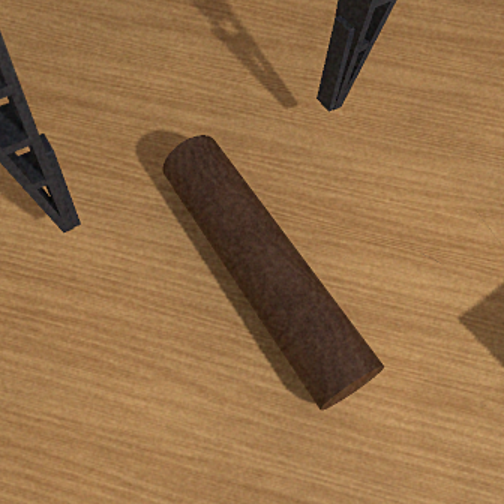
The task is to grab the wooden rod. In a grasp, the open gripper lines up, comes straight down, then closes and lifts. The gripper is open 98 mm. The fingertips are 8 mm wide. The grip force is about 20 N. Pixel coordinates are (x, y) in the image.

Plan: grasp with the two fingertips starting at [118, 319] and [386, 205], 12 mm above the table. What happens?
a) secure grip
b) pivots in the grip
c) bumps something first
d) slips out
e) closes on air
a
